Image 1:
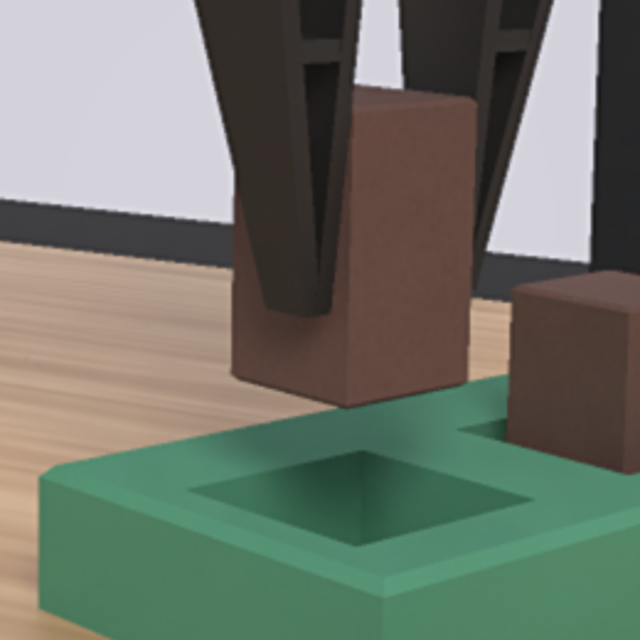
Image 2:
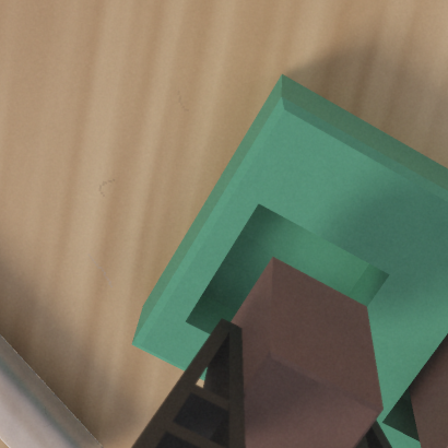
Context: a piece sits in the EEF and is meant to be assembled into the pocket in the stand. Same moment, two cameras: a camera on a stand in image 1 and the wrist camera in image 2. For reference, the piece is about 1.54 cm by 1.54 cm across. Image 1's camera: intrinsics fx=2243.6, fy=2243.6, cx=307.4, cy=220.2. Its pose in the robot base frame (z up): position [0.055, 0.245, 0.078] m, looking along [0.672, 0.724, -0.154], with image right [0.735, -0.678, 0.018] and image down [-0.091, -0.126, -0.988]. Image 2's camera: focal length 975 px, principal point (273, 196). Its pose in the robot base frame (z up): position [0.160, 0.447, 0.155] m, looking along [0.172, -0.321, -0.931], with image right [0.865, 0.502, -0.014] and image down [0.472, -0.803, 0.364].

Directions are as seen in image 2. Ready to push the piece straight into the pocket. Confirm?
Yes. It's lined up and straight, so push it straight in.

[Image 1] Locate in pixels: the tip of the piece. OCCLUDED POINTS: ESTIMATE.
(349, 383)

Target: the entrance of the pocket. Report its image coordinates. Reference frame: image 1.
(359, 494)

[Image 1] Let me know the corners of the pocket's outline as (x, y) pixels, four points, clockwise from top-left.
(183, 489), (362, 449), (537, 499), (356, 547)

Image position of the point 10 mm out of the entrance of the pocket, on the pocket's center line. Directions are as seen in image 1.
(362, 388)

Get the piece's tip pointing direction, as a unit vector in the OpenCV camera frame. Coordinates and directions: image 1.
[-0.02, 0.99, 0.15]

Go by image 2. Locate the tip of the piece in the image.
(292, 321)

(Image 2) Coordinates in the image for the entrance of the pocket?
(286, 298)

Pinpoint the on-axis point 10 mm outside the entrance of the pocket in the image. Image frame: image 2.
(286, 330)

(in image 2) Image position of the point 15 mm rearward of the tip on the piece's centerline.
(292, 378)

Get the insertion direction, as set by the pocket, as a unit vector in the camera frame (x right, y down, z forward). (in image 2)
[0.01, -0.36, 0.93]

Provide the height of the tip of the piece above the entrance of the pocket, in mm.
10.1

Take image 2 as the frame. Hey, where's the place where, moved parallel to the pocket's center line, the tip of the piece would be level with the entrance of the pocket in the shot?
(292, 289)

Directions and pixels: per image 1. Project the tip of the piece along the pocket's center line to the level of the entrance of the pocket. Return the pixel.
(346, 490)
